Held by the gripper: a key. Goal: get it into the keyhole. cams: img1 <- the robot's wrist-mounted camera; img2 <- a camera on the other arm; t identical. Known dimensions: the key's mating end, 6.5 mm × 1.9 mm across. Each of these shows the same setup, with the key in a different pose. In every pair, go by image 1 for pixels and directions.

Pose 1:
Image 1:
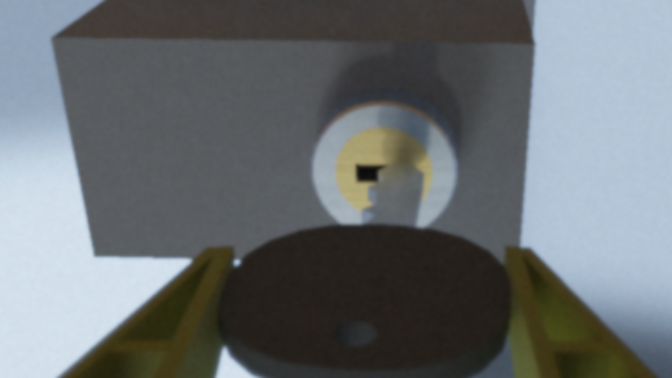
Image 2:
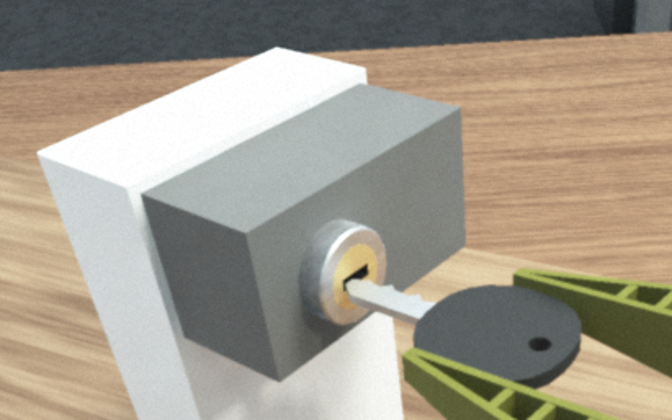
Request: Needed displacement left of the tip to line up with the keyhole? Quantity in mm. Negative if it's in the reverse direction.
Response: +2
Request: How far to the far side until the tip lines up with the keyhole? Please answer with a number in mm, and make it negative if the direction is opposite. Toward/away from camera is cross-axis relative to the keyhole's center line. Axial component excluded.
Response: +1
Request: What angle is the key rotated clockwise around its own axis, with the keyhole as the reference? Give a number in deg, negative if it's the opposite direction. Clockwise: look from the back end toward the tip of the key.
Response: 0

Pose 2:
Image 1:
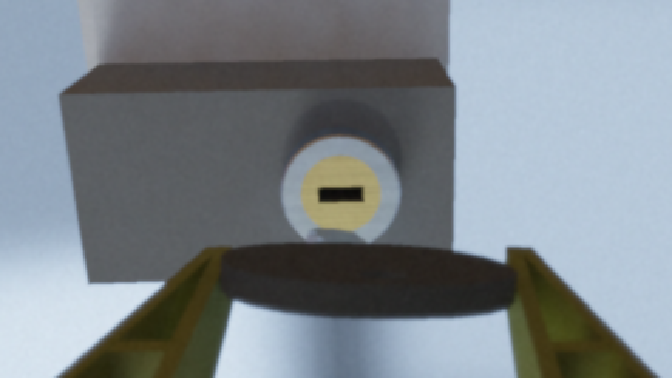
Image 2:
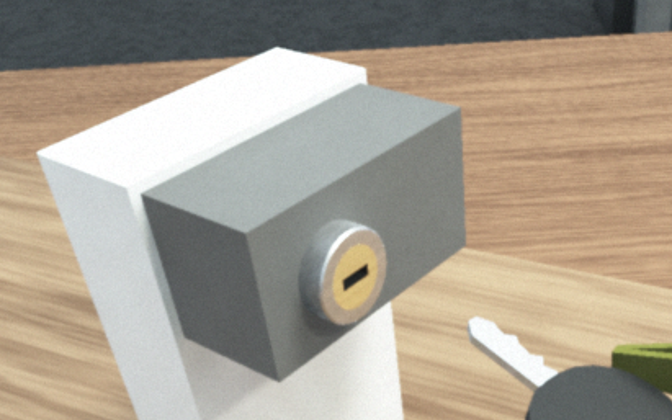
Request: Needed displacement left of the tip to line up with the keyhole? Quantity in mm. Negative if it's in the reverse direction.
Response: -2
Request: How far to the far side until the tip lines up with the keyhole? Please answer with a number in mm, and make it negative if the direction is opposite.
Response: +2
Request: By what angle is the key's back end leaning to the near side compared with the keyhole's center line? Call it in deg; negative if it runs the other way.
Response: +13
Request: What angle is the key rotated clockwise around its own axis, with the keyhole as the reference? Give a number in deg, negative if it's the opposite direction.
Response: +5

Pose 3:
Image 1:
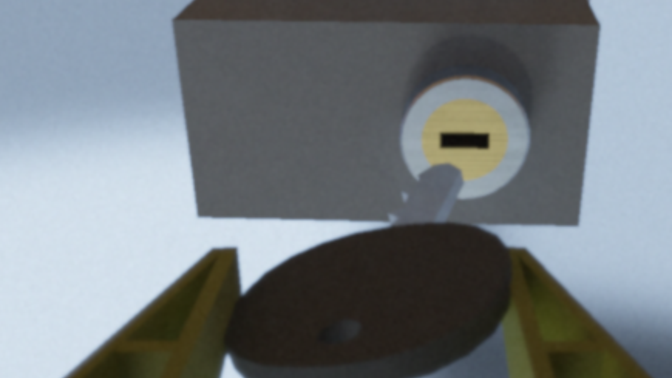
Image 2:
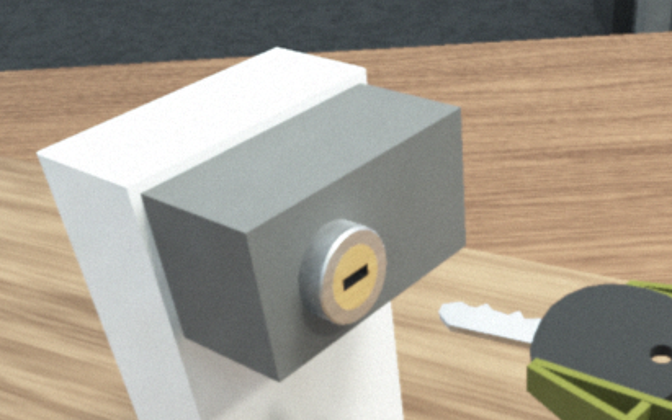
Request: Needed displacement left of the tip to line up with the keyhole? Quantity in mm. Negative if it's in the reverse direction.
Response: -3
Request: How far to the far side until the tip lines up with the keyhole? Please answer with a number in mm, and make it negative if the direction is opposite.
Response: +3
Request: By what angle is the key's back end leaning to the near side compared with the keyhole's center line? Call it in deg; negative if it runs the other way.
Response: 0
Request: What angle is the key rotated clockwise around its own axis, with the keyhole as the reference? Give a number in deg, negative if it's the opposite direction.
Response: -14

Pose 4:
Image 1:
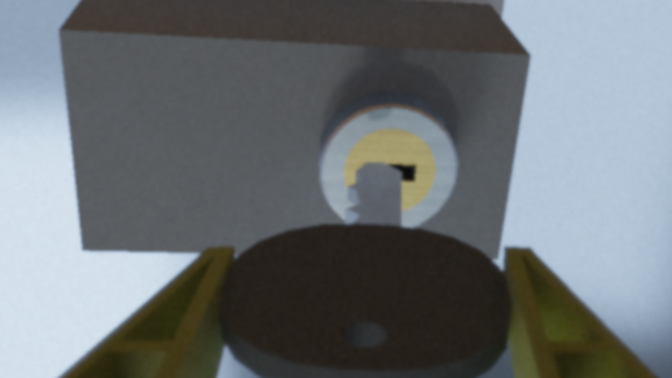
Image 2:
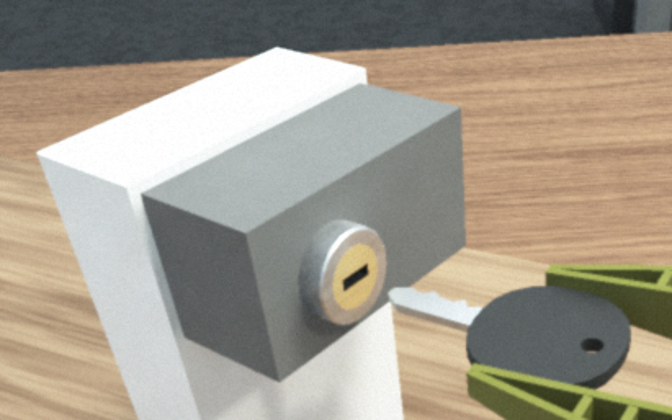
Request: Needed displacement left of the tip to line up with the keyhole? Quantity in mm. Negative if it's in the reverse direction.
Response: -2
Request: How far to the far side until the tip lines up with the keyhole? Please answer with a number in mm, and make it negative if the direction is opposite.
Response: +4
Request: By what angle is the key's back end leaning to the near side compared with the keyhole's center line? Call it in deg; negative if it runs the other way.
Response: +2
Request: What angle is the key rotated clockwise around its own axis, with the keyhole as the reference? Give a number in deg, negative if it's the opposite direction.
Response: -2

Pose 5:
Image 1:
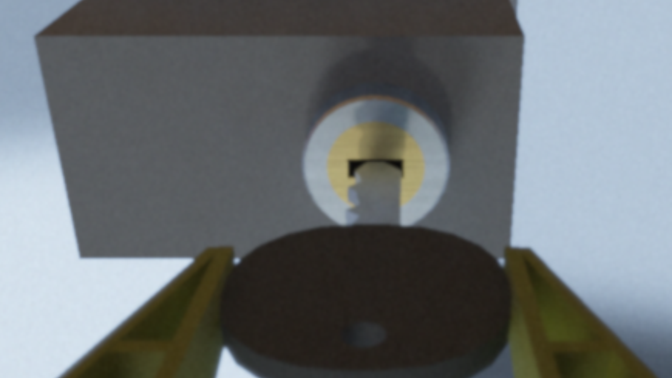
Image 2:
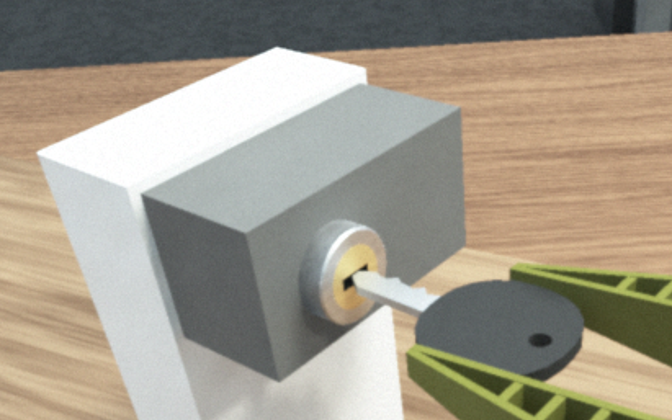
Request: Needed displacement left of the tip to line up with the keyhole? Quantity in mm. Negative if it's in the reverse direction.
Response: 0
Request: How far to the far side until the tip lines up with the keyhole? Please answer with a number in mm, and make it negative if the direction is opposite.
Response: 0
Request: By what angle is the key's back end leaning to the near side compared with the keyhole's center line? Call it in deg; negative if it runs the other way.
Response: 0
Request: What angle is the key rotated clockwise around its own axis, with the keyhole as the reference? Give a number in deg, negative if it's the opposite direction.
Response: 0

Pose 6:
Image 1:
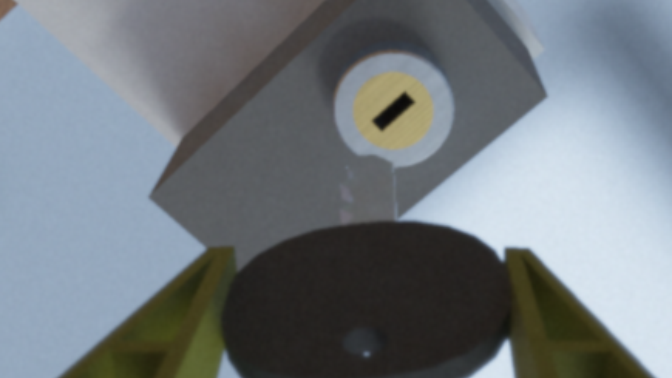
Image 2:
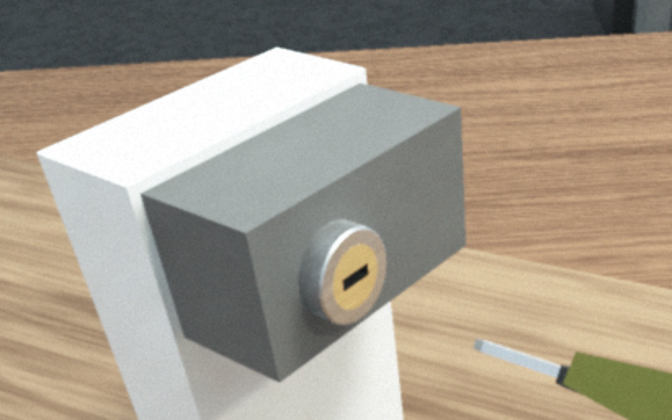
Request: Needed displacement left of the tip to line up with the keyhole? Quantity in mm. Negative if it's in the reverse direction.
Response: -3
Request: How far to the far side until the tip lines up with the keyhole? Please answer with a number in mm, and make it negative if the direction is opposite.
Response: +3
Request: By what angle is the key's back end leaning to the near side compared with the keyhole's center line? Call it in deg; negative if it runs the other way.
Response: -2
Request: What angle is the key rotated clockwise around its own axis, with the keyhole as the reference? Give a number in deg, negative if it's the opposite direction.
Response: +37
